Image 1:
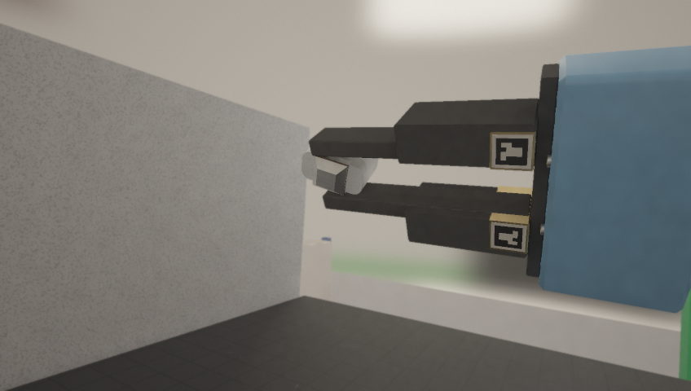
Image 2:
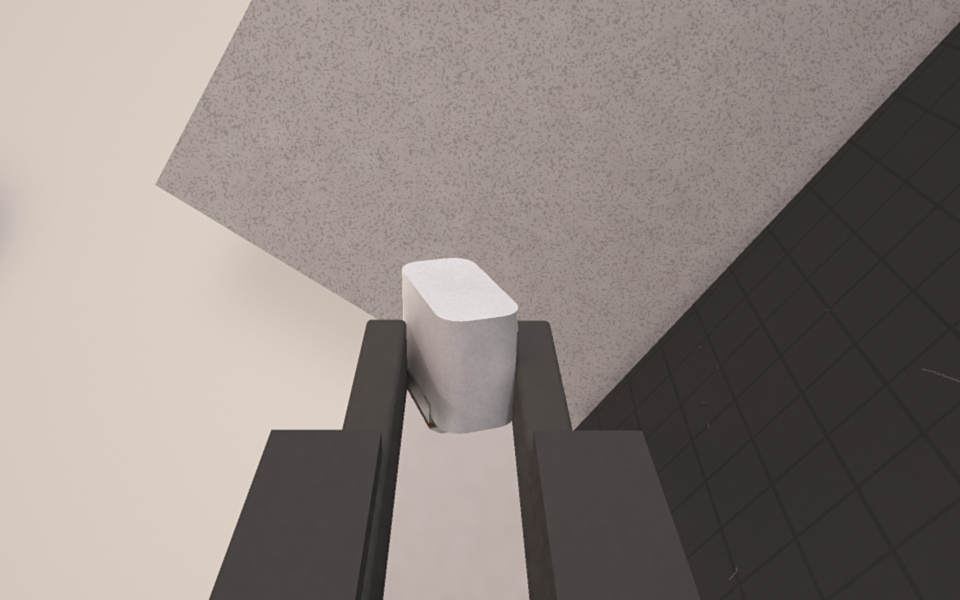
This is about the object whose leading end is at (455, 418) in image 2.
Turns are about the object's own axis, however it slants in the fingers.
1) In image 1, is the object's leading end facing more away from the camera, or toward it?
toward
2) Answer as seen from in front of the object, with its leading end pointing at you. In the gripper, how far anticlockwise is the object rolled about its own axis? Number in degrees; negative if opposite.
-19
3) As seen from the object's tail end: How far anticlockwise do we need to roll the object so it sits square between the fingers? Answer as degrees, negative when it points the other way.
-19
